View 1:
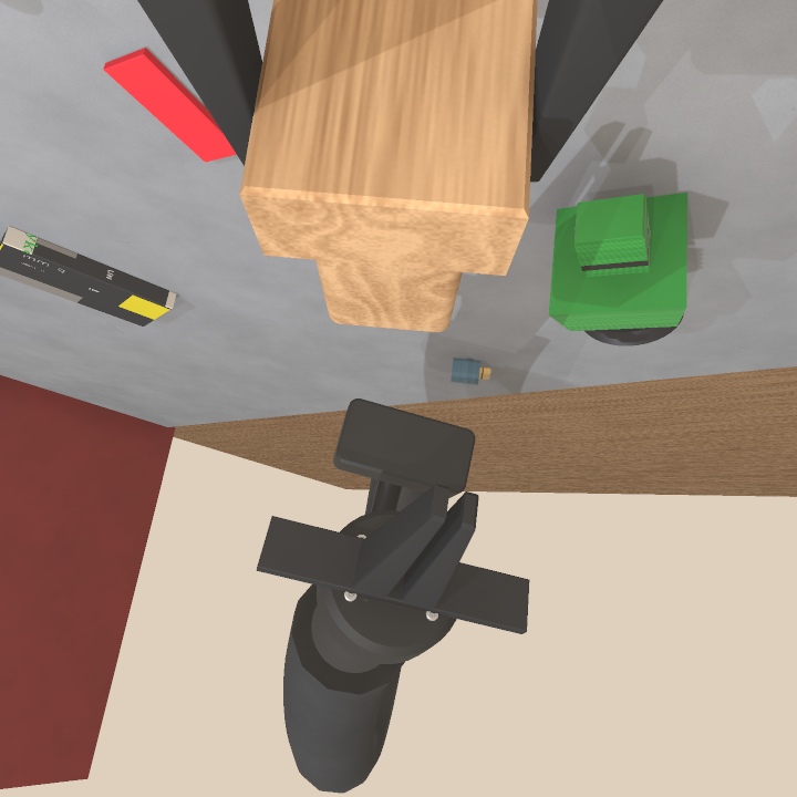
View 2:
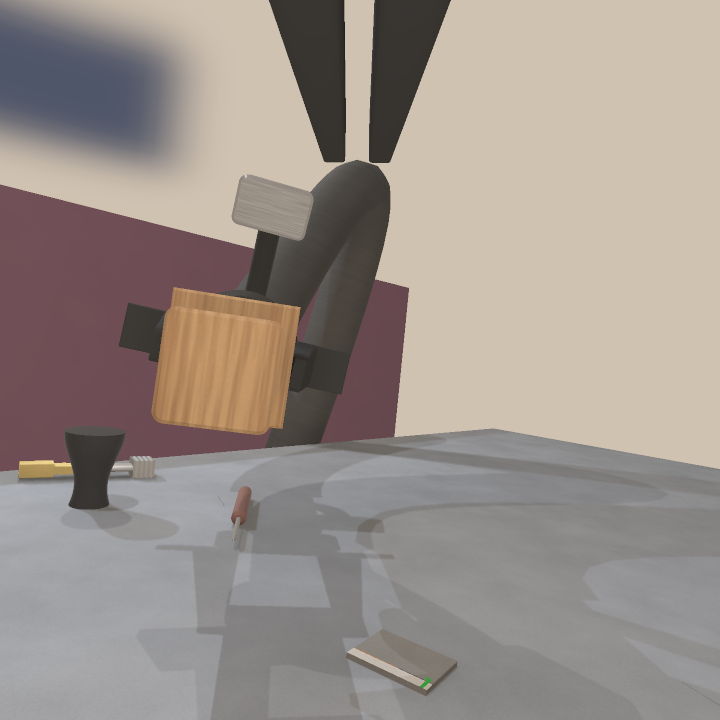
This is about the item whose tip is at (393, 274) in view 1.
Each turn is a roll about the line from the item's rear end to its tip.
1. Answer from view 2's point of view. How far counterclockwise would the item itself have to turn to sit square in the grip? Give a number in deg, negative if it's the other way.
-4
